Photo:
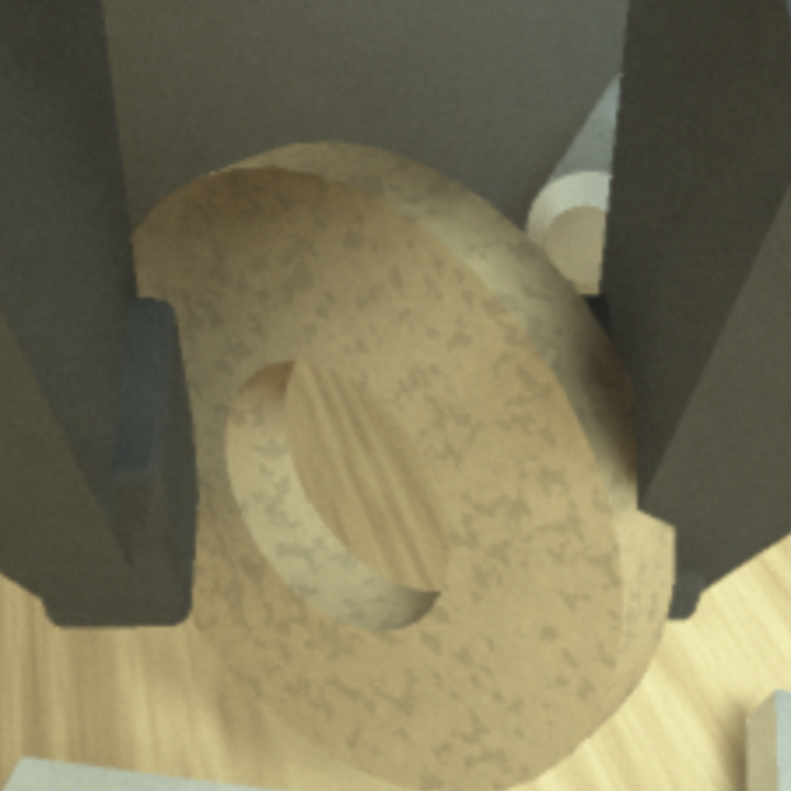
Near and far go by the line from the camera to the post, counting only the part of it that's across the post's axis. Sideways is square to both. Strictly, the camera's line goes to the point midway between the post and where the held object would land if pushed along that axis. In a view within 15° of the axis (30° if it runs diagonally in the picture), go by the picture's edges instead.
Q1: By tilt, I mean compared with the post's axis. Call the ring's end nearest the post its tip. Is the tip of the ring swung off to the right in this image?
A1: Yes.

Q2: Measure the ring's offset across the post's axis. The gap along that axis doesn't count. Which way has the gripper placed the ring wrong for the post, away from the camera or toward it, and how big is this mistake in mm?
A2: Toward the camera, 4.5 mm.

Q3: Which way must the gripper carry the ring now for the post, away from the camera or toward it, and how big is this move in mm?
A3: Away from the camera, 4.5 mm.

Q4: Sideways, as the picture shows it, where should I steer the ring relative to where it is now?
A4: Further right
